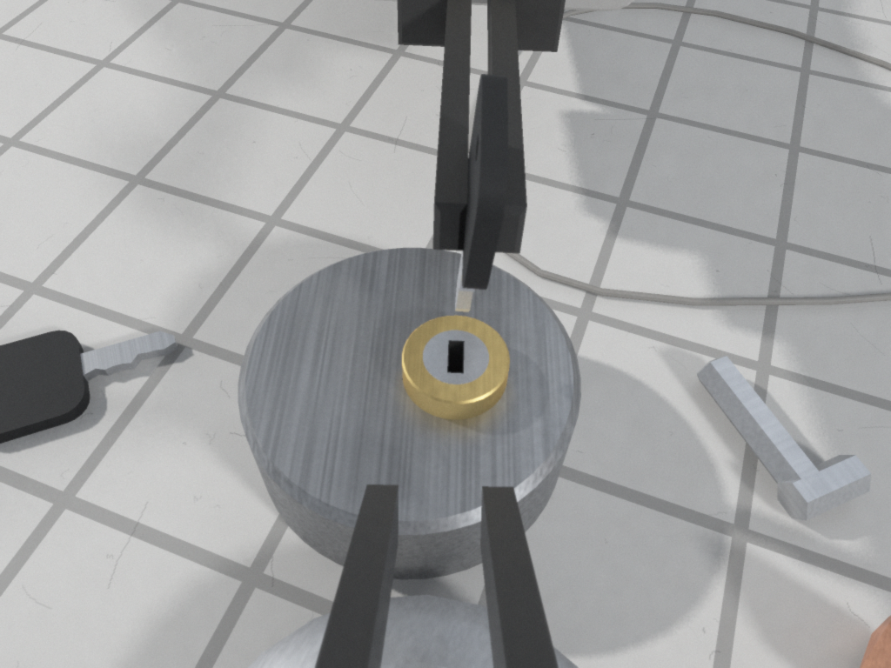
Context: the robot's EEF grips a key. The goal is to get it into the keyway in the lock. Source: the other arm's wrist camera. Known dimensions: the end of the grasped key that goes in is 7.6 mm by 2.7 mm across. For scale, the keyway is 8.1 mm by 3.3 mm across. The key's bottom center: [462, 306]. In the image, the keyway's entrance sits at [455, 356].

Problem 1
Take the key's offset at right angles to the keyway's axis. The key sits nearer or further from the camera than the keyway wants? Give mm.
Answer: Further, 6 mm.

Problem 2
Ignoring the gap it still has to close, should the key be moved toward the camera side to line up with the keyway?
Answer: Yes

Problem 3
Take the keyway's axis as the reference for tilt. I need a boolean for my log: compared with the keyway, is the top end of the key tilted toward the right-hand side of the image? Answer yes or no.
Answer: yes

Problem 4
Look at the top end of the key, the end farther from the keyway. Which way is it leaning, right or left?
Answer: Right

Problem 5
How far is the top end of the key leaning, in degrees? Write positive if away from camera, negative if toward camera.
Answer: -7°

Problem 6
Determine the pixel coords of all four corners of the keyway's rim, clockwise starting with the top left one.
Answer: [448, 340], [464, 340], [463, 373], [447, 372]

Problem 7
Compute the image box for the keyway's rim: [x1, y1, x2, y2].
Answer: [447, 340, 464, 373]

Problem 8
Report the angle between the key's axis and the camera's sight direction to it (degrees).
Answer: 32°

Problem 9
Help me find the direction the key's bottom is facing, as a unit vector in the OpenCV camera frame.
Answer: [-0.07, 0.49, 0.87]

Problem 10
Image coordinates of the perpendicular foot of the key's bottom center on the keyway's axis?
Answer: [457, 329]

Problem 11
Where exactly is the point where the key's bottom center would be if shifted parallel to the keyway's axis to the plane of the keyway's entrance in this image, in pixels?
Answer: [460, 334]

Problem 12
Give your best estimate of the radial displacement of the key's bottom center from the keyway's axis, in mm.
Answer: 6 mm
